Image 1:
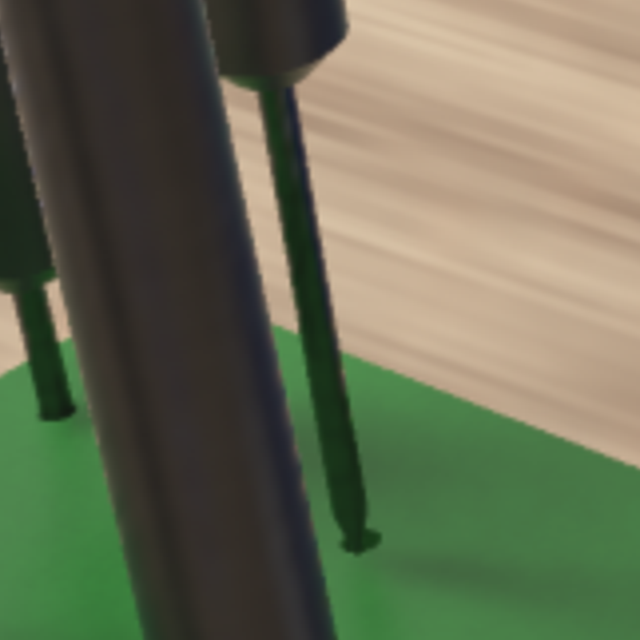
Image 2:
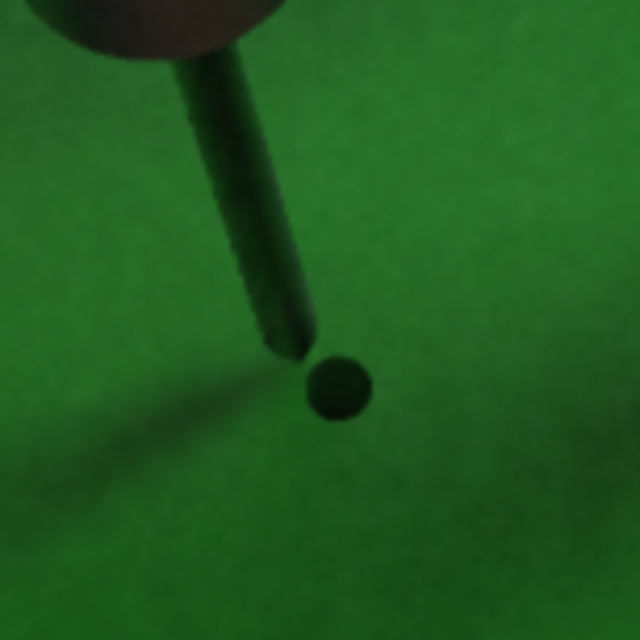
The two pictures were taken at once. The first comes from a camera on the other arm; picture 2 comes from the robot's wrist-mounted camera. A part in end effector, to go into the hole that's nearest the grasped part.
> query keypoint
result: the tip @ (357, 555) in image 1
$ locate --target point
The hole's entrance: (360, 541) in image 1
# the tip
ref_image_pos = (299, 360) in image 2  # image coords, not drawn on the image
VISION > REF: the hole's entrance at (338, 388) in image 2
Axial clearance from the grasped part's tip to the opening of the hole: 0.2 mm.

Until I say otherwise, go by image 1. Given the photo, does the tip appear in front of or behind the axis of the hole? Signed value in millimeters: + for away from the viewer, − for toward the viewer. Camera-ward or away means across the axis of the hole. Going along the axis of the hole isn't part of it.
-1.6

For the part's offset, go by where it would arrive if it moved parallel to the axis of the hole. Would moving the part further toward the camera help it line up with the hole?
No

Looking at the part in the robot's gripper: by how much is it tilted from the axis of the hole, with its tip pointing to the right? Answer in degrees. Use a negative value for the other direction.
-1

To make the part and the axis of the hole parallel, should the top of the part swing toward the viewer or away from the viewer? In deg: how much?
3° away

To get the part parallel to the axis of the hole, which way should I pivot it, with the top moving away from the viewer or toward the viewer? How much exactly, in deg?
3° away

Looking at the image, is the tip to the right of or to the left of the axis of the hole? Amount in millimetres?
0.3 mm left
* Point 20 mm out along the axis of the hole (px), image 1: (296, 225)
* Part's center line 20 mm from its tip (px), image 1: (303, 246)
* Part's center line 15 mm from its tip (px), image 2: (245, 185)
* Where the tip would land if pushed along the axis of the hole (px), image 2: (299, 361)
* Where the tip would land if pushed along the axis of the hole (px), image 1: (358, 557)

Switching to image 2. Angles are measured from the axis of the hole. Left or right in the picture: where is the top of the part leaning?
Left

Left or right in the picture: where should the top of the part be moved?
Right
